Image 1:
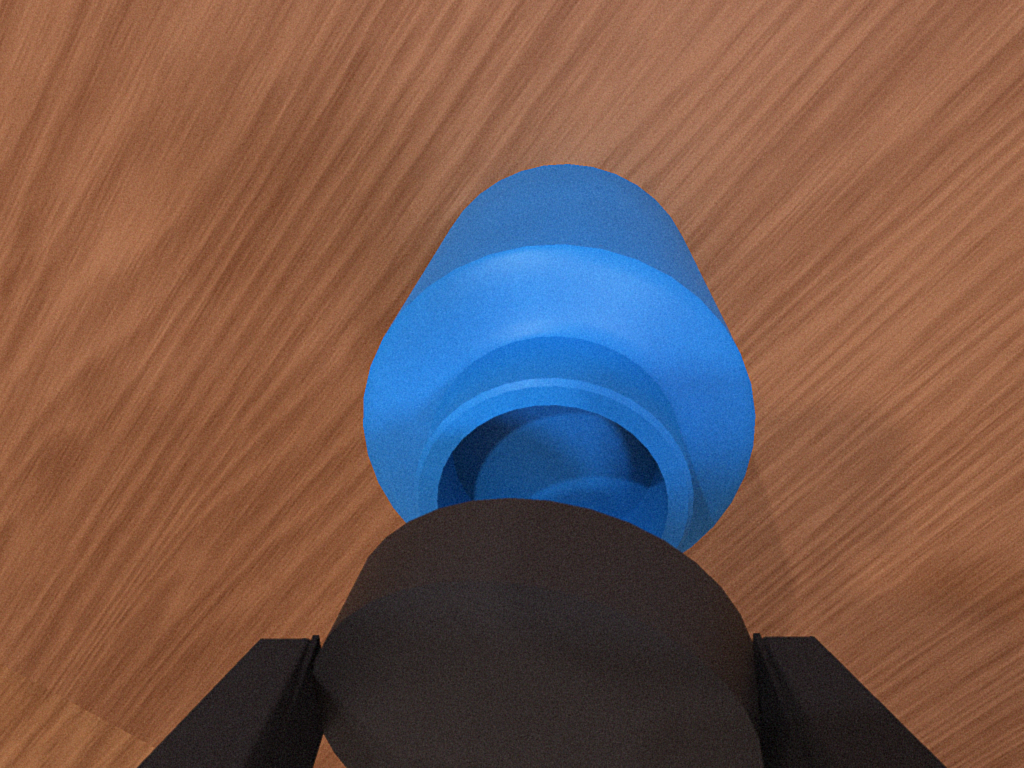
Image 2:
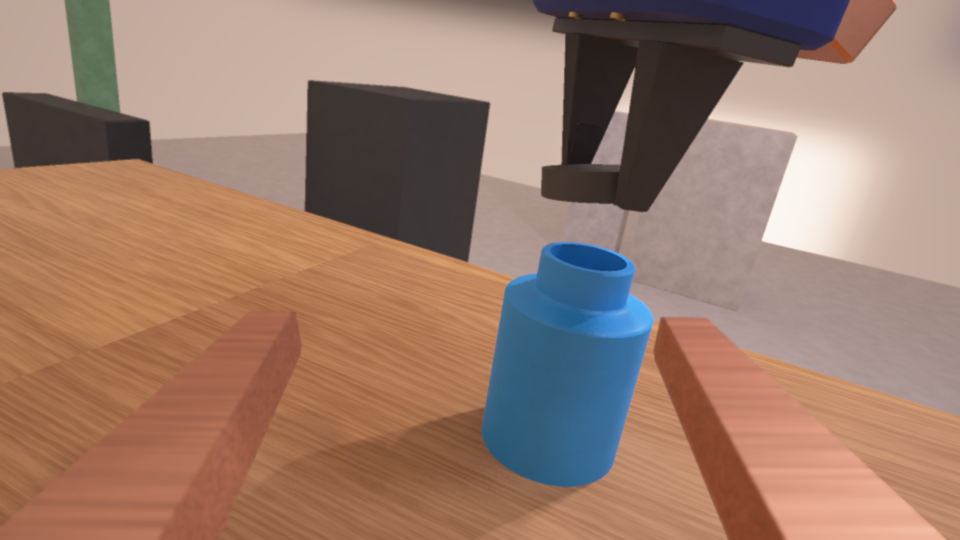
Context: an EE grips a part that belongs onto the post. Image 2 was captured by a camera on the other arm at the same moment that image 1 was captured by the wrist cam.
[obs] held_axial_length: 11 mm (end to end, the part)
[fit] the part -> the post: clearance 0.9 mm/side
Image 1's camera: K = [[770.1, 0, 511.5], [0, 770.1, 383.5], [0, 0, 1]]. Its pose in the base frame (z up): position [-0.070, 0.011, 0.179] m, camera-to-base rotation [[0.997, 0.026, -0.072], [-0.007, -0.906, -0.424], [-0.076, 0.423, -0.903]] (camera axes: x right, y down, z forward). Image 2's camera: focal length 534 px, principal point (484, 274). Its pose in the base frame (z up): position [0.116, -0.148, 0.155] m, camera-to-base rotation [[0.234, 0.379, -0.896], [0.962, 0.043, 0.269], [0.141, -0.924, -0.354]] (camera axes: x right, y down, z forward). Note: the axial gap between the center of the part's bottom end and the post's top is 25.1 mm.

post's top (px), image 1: (551, 508)
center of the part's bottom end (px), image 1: (544, 654)
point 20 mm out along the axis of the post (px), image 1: (546, 608)
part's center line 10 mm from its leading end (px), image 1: (527, 737)
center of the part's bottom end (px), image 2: (597, 196)
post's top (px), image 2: (588, 256)
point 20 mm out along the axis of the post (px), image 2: (598, 209)
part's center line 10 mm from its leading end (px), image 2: (598, 170)
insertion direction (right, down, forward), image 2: [-0.14, 0.92, 0.35]
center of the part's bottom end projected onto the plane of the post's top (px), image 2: (583, 256)
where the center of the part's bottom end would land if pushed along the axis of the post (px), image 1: (551, 520)
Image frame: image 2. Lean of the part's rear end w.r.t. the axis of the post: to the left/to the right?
left
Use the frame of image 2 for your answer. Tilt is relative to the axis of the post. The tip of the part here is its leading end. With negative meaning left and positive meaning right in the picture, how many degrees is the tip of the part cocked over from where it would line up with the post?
9°
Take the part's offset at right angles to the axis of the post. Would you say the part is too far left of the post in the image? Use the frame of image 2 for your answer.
Yes
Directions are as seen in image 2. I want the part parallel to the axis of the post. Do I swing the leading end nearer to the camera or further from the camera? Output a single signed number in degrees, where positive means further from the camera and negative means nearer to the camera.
4
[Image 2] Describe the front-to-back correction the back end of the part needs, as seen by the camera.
Leaning toward the camera
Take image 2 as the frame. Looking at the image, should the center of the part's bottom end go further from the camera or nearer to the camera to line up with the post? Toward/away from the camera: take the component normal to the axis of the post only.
further
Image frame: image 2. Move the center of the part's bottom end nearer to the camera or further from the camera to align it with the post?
further
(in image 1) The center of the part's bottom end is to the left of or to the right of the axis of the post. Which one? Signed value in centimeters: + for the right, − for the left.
0.01
